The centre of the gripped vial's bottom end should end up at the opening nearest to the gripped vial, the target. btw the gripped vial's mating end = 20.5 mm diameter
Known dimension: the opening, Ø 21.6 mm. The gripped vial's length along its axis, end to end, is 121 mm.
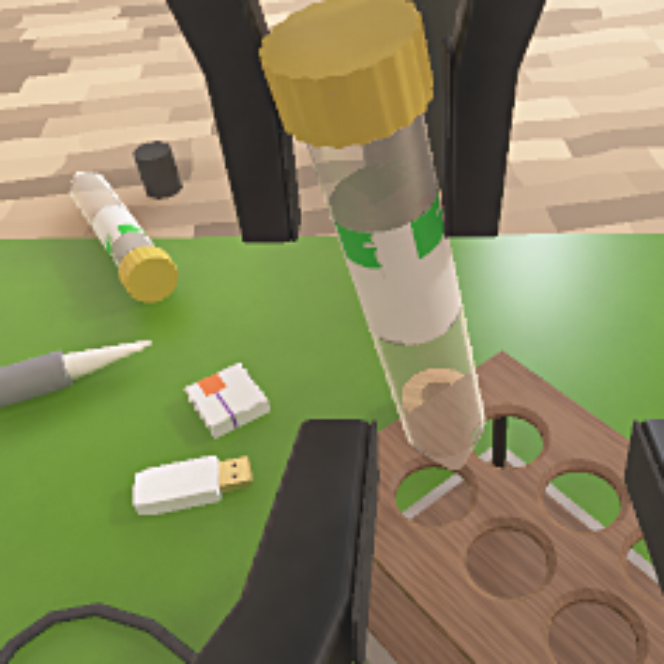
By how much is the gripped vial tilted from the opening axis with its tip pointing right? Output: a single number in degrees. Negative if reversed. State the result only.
8

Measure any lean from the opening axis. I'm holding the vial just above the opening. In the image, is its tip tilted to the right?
Yes

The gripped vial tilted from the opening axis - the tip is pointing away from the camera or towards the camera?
Away

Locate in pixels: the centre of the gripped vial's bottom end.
(455, 462)

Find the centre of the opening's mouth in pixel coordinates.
(433, 490)

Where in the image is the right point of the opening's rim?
(471, 488)

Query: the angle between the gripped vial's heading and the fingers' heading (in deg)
18 deg

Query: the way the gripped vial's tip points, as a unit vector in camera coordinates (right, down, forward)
[0.18, 0.63, 0.76]

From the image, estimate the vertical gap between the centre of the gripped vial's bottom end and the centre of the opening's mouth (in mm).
12.2 mm

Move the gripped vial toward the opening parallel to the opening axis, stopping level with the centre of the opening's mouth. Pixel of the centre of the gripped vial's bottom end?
(456, 489)
